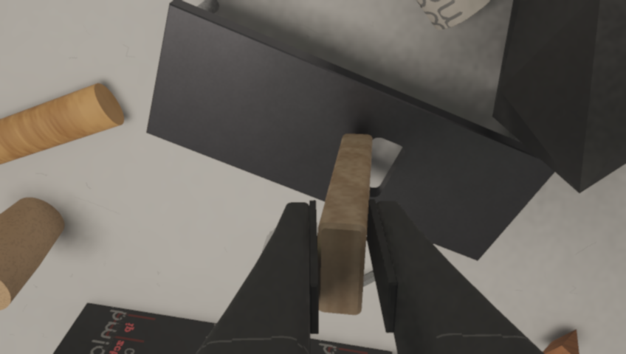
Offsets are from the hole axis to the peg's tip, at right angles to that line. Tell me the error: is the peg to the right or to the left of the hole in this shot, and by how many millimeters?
To the left, 6.2 millimeters

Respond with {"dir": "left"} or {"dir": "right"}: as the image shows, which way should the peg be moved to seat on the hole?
{"dir": "right"}

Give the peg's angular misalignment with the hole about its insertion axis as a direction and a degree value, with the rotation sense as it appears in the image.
anticlockwise 22 deg

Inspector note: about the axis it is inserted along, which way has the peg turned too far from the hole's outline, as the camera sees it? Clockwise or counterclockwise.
counterclockwise

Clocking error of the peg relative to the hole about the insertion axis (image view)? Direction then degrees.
CCW 22 deg

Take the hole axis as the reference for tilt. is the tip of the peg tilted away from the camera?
yes

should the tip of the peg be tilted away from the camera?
no

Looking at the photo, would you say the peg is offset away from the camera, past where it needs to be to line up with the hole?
No
